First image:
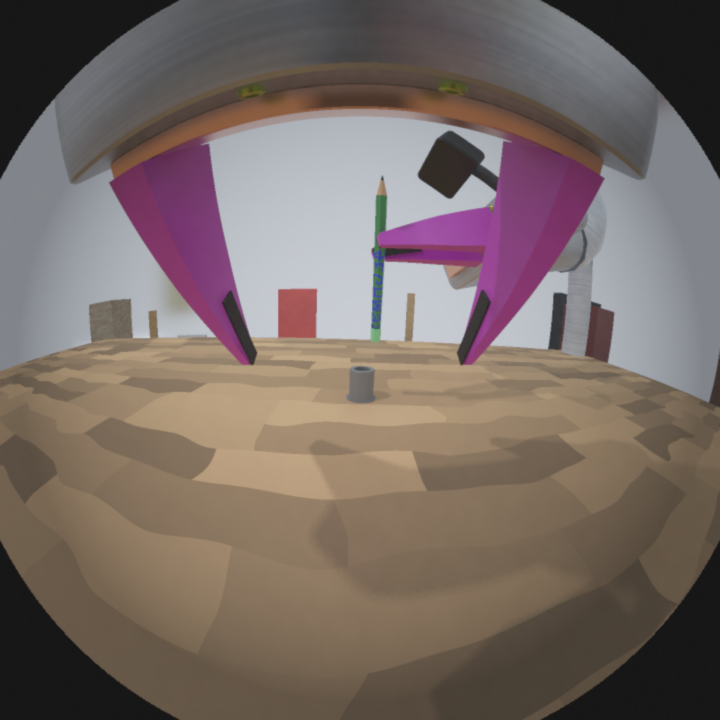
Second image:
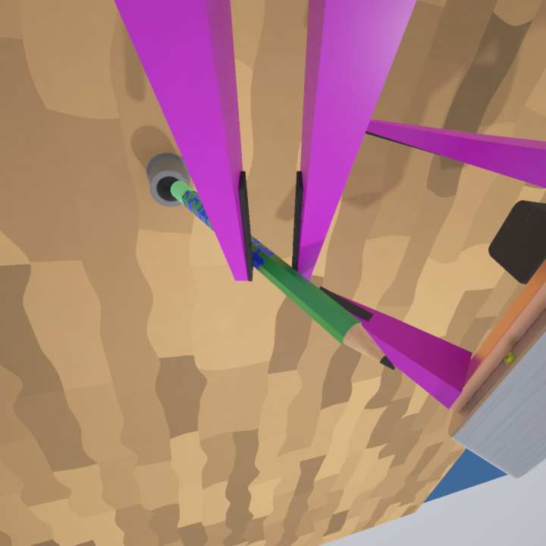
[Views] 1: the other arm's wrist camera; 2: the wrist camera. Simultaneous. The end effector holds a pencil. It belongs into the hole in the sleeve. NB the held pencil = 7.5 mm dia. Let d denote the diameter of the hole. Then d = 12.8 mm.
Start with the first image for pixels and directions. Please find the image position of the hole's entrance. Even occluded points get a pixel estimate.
(362, 368)
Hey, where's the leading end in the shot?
(375, 340)
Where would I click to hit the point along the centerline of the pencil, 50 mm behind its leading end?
(378, 273)
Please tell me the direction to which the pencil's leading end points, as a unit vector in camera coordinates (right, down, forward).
[-0.02, 0.82, 0.57]
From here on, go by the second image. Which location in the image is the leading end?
(178, 188)
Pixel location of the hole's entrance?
(170, 189)
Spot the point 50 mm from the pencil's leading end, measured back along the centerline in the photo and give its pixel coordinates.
(241, 241)
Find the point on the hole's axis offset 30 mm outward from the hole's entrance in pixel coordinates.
(172, 214)
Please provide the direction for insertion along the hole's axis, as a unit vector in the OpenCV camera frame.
[-0.28, -0.55, 0.78]
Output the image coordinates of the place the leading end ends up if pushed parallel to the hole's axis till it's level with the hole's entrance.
(175, 172)
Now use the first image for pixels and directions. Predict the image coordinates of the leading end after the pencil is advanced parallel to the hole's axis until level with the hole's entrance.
(373, 370)
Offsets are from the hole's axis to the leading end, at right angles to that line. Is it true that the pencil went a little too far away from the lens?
No
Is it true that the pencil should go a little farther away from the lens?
Yes
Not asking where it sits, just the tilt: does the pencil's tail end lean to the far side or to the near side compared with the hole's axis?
near side
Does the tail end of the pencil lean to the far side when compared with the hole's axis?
no
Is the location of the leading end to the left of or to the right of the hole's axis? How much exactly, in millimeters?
right, 9 mm
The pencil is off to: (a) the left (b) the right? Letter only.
b
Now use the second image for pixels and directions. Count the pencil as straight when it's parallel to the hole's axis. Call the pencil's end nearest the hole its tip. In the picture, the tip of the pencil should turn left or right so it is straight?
right
